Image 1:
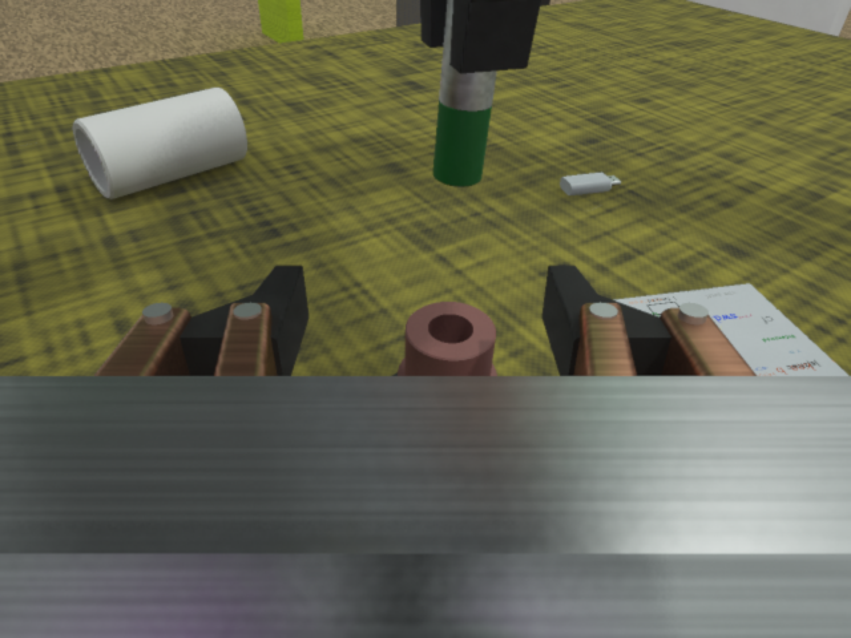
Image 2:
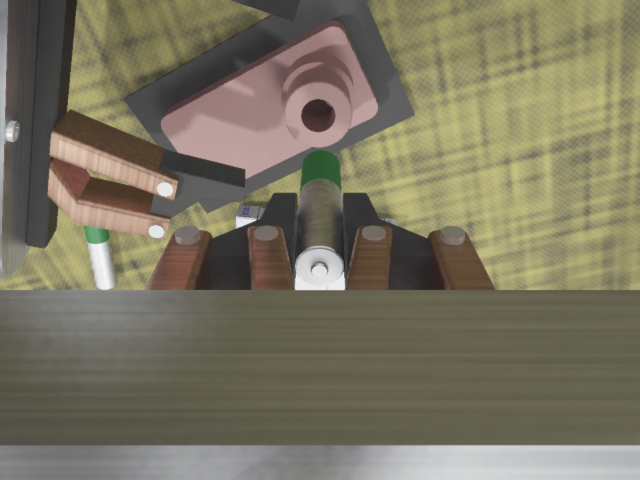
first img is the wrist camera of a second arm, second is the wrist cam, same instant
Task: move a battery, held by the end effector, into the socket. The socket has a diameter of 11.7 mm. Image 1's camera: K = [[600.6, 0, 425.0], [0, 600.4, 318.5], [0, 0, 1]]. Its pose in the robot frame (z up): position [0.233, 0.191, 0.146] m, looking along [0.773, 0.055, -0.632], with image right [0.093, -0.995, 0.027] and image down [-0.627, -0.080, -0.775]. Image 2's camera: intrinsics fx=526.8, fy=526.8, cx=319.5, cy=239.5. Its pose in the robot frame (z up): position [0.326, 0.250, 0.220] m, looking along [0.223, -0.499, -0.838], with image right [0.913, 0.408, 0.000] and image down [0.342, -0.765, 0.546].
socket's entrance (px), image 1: [450, 328]
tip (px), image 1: [457, 176]
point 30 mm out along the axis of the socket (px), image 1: [457, 225]
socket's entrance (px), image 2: [318, 115]
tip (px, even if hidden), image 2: [321, 166]
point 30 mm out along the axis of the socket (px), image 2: [317, 151]
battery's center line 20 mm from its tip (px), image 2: [320, 205]
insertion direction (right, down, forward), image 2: [0.00, -0.55, 0.84]
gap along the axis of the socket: 42 mm
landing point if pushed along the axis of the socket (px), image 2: [320, 114]
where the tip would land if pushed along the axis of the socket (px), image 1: [447, 326]
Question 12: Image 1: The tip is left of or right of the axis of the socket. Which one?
left
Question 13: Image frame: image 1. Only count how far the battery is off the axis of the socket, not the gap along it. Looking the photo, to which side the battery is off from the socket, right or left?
Left
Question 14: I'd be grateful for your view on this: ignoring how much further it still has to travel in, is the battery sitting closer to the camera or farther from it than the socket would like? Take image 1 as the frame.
farther
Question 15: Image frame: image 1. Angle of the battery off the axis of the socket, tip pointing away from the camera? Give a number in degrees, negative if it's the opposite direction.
-0.5
